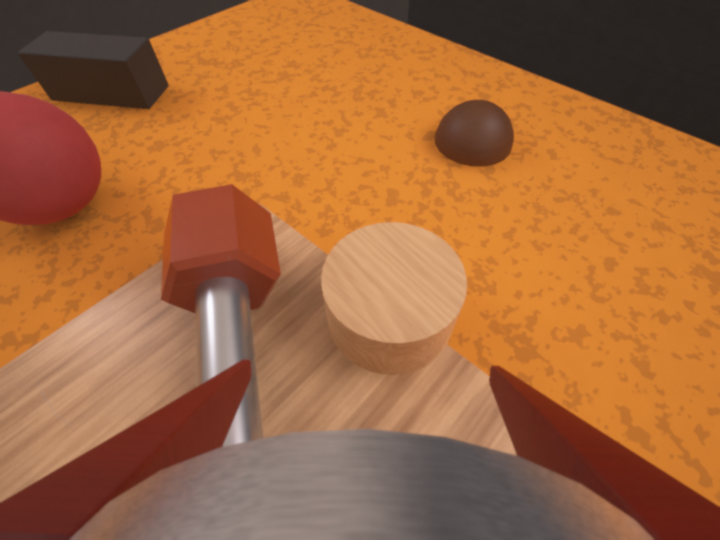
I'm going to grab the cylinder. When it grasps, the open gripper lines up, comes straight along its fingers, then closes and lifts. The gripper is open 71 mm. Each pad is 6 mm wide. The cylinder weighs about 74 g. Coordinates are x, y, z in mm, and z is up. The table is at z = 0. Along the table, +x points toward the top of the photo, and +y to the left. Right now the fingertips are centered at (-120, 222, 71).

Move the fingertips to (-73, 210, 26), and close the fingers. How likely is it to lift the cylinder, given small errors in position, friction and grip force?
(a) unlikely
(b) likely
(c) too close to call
b

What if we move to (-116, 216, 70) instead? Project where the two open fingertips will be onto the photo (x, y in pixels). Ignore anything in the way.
(275, 357) and (508, 363)

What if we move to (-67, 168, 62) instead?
(414, 245) and (596, 248)

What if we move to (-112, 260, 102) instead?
(72, 288) and (359, 294)

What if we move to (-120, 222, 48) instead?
(267, 392) and (472, 397)

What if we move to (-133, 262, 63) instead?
(119, 421) and (356, 427)

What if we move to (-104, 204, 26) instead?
(327, 370) and (498, 374)

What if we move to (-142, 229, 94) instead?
(182, 425) and (508, 434)
